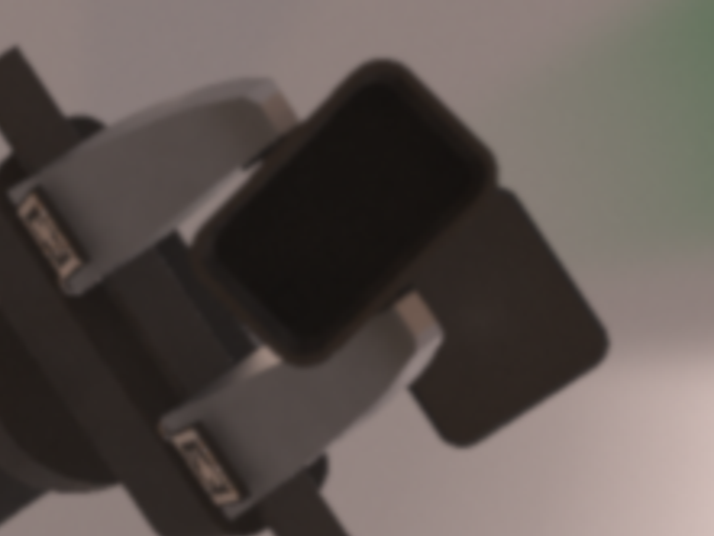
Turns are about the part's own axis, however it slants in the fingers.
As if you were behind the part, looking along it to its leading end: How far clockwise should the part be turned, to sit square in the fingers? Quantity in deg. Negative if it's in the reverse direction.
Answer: -11
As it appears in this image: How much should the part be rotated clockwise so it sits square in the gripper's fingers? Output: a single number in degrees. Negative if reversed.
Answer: 11
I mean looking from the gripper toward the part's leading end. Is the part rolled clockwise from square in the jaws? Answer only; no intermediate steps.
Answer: Yes
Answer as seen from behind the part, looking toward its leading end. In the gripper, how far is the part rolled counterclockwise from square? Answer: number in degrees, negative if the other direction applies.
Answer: -11
